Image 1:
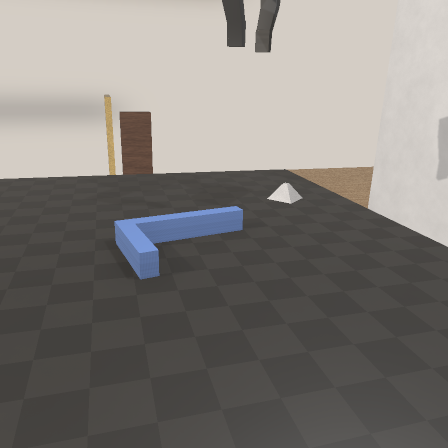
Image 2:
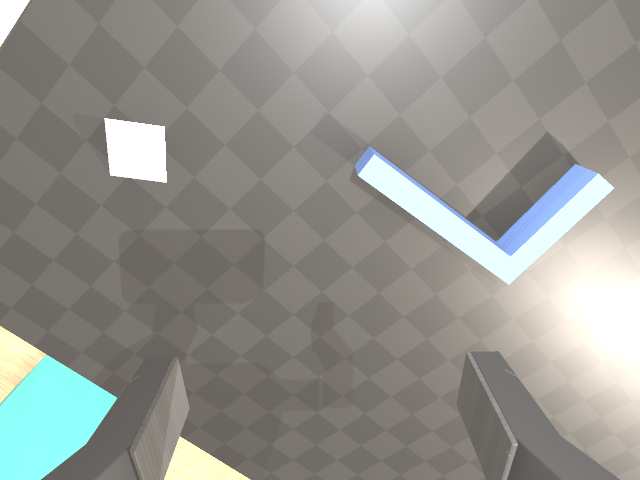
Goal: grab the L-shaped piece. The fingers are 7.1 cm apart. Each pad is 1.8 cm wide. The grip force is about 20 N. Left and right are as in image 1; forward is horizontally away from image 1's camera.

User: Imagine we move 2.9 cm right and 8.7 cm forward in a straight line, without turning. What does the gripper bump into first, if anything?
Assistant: Nothing
